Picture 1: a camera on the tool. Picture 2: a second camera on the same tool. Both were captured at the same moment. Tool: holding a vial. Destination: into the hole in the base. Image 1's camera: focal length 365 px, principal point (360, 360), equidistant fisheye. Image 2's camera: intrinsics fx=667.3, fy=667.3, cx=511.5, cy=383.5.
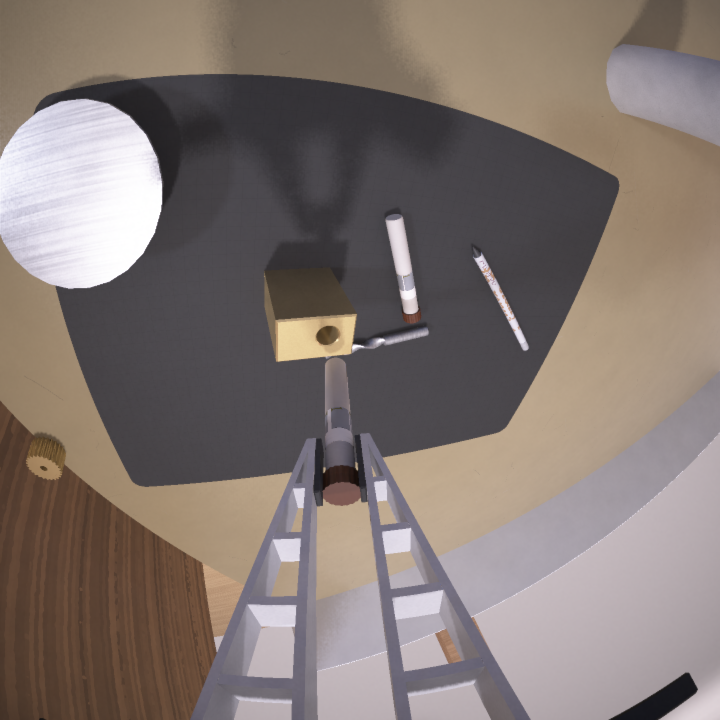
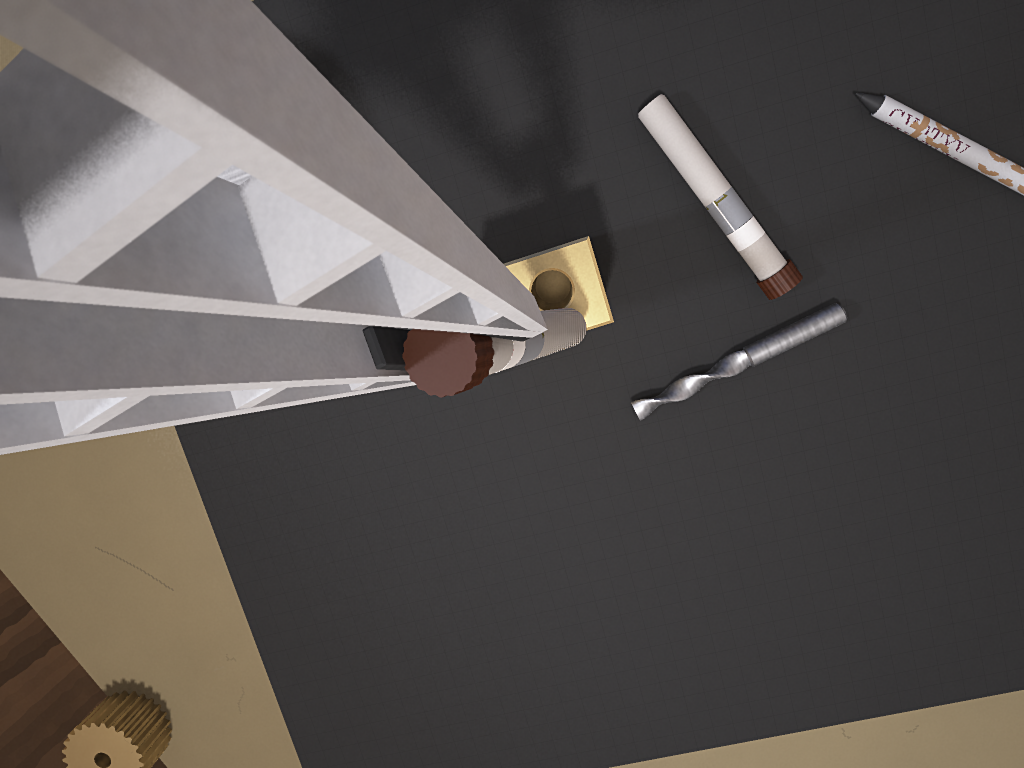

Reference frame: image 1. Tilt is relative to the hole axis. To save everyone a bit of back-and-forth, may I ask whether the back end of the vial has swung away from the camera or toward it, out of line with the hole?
Toward
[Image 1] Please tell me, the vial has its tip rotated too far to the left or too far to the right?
Too far to the right.
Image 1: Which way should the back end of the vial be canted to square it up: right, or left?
It should be canted right.
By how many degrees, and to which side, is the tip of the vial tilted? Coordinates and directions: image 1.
11° to the right
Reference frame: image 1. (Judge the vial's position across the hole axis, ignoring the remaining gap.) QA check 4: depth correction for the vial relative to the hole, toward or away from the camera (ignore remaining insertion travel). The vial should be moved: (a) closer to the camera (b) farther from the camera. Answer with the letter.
a
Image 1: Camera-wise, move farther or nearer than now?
Nearer
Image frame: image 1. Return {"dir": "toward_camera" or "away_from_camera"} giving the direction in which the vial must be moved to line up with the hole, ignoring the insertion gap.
{"dir": "toward_camera"}
